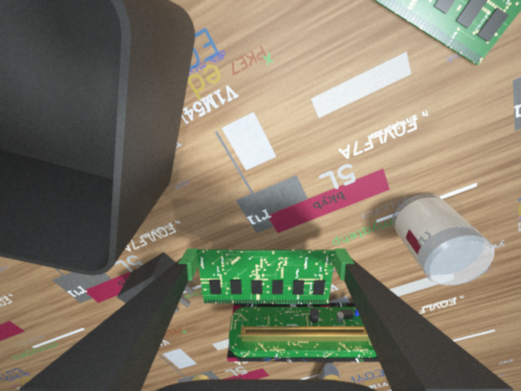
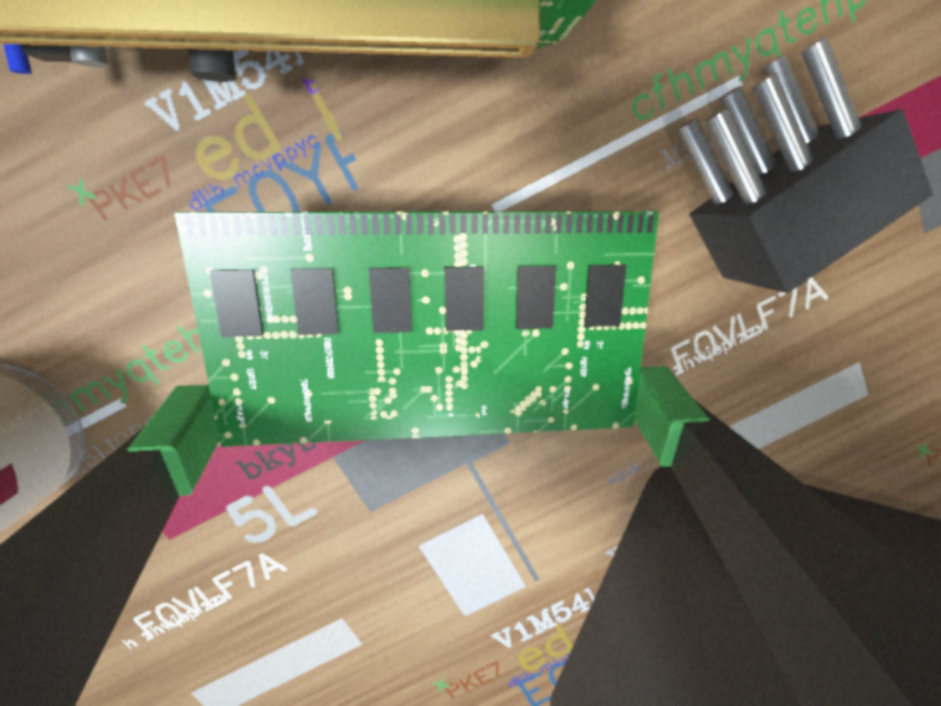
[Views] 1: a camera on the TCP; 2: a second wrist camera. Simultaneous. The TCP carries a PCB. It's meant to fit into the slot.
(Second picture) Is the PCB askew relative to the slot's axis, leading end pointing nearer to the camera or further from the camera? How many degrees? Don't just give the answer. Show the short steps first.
Leading end at [429, 211]
30 mm back along its center line: [433, 364]
If it were straight, that would be at [434, 366]
The difference has a component of 2.7 px further from the camera
At about 1.72 px/mm, that's 2.7 / 1.72 = 1.6 mm
Its tail end leans asin(1.6 / 30) = 3° that way, so its leading end points nearer to the camera
So: nearer, 3 degrees
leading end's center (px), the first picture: [266, 302]
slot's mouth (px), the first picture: [304, 330]
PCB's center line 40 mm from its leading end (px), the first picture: [266, 258]
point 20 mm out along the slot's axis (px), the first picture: [306, 313]
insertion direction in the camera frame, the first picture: [0.00, 0.87, 0.49]
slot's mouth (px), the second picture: [238, 43]
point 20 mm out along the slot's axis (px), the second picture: [255, 179]
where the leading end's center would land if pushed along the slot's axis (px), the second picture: [424, 56]
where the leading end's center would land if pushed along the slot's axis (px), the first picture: [265, 325]

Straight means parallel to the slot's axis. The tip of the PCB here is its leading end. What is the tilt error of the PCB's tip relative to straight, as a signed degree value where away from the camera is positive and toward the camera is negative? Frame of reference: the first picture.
-3°

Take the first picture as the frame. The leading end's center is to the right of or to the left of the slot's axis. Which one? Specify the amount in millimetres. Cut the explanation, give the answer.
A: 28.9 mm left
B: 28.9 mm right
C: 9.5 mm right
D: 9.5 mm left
A

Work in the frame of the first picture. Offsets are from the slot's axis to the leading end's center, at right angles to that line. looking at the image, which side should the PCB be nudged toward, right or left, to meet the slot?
right
